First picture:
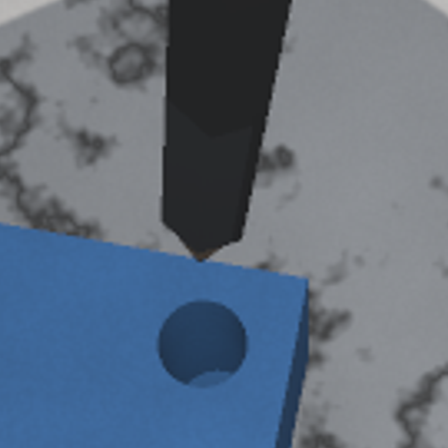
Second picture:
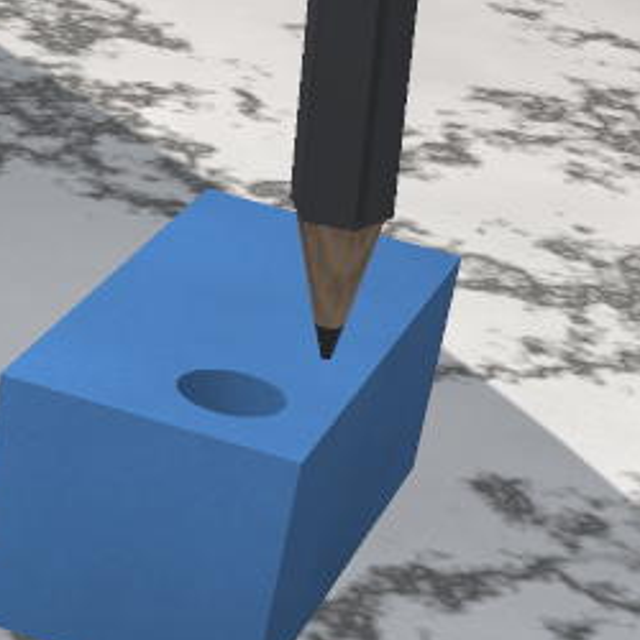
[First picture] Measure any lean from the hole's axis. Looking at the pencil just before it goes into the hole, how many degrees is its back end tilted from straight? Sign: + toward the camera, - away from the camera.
+6.6°
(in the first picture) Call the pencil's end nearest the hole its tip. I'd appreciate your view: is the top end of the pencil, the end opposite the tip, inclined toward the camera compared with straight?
Yes
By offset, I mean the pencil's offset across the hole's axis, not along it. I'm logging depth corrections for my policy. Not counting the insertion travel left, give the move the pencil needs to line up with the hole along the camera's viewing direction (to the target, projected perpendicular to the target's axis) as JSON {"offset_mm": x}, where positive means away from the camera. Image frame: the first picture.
{"offset_mm": -8}
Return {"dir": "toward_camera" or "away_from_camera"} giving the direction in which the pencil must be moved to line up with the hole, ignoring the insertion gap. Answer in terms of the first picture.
{"dir": "toward_camera"}
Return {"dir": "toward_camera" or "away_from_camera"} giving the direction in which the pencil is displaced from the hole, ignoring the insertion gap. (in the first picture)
{"dir": "away_from_camera"}
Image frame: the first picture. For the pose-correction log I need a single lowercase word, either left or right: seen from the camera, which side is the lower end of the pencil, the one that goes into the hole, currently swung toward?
left
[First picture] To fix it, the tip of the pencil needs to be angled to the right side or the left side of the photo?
It needs to be angled to the right side.
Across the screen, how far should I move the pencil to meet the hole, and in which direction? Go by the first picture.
2 mm to the left
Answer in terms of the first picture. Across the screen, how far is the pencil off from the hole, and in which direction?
2 mm to the right
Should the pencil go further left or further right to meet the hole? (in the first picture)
left
